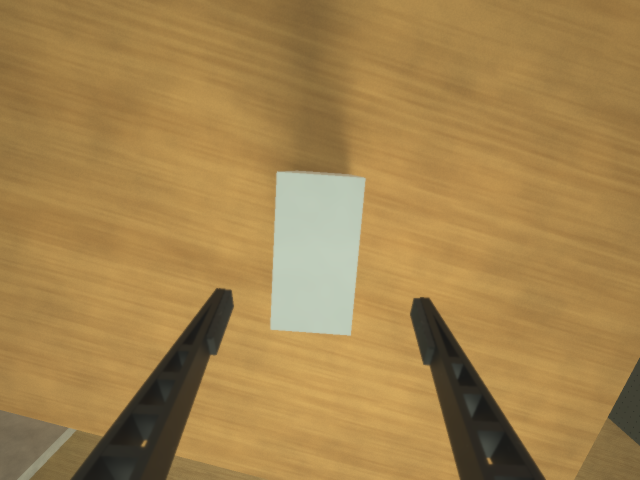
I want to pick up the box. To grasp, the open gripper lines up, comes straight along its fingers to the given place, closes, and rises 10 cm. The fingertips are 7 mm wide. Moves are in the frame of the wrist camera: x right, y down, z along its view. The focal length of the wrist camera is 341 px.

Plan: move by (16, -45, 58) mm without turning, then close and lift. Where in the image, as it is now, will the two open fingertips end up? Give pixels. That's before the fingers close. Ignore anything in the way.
(297, 183) and (412, 188)

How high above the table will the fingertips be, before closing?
42 mm

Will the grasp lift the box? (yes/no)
no

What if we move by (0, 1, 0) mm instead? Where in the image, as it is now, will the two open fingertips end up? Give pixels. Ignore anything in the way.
(233, 299) and (411, 307)

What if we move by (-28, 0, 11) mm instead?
(158, 292) and (319, 299)
